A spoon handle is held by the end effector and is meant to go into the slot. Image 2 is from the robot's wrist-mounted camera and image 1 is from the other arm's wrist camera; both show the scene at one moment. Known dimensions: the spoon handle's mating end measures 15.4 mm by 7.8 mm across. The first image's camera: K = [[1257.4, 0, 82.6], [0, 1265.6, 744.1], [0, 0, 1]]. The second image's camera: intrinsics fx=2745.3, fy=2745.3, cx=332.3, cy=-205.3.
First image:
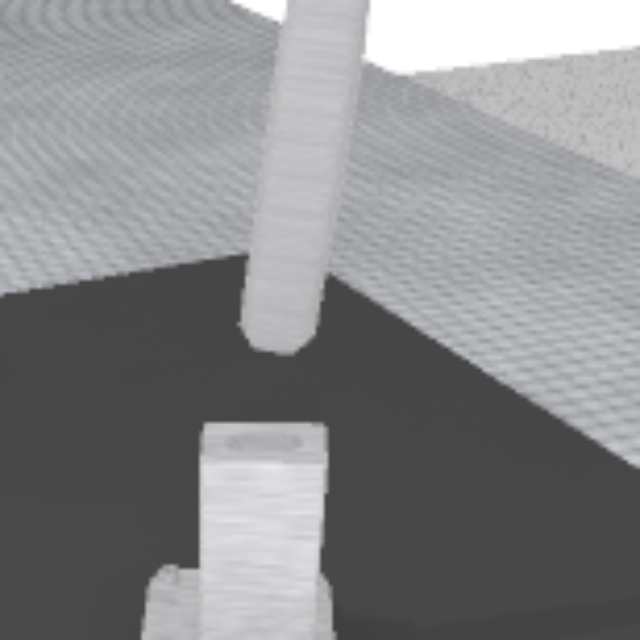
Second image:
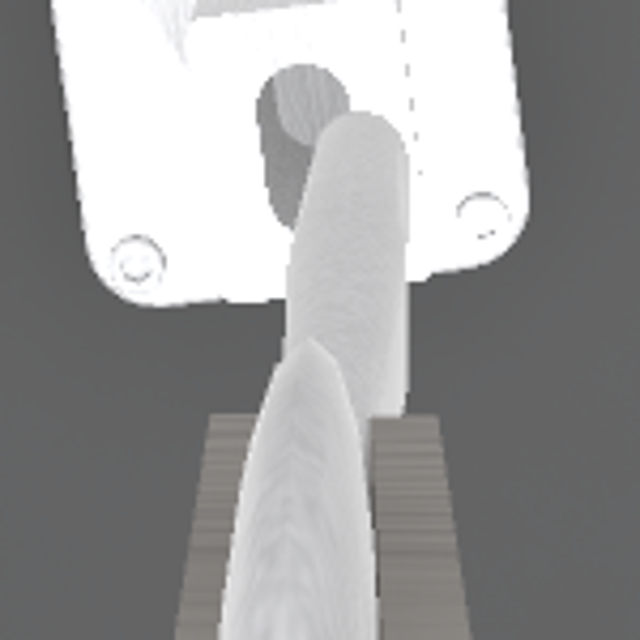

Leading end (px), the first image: [274, 347]
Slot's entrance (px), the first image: [263, 442]
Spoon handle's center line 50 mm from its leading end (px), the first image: [317, 76]
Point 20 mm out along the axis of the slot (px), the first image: [267, 353]
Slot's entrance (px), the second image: [309, 150]
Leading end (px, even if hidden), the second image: [362, 196]
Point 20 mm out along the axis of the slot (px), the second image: [305, 206]
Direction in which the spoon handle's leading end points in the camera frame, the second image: [0.03, -0.01, 1.00]
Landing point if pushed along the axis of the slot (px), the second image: [361, 131]
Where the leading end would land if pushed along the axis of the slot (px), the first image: [269, 453]
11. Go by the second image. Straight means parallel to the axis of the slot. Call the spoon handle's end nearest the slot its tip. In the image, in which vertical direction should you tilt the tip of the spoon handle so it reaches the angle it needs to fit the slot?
Up
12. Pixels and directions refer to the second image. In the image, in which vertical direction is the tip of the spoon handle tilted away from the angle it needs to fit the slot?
Down
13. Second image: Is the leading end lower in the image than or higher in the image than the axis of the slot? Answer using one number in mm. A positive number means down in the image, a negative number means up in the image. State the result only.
-1.8
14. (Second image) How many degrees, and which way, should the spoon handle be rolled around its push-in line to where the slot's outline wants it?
7.8° counterclockwise.
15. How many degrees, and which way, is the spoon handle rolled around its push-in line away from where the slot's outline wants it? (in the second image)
7.8° clockwise.
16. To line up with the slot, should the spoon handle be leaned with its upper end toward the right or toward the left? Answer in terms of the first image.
Its upper end should be leaned toward the left.
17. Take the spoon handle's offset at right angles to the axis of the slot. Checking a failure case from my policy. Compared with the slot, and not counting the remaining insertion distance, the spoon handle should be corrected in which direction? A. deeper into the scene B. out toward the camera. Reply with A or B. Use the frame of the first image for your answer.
A
